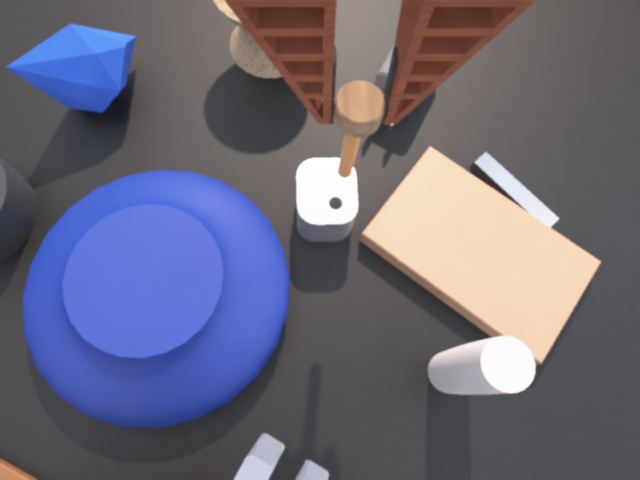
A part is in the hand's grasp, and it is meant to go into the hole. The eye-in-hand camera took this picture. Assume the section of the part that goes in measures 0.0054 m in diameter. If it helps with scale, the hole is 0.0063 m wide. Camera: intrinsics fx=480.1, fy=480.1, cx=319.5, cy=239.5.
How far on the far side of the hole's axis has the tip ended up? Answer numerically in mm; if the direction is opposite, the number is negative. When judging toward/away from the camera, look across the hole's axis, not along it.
-3.8

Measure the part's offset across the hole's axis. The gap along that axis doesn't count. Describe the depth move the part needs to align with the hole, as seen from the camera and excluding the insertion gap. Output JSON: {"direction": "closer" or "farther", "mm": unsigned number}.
{"direction": "farther", "mm": 3.8}

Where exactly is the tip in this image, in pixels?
[344, 171]

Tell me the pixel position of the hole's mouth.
[335, 203]

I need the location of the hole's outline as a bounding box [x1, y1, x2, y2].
[328, 196, 342, 209]

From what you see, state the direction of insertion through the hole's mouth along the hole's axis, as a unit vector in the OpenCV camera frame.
[-0.05, 0.30, 0.95]

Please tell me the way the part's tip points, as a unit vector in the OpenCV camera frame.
[-0.05, 0.30, 0.95]

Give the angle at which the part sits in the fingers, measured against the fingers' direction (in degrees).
3°

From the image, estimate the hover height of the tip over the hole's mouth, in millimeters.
41.4 mm

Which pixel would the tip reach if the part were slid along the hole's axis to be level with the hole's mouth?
[335, 210]

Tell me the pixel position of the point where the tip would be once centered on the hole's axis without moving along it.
[344, 162]

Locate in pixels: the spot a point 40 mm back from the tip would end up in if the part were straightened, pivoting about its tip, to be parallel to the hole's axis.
[357, 113]
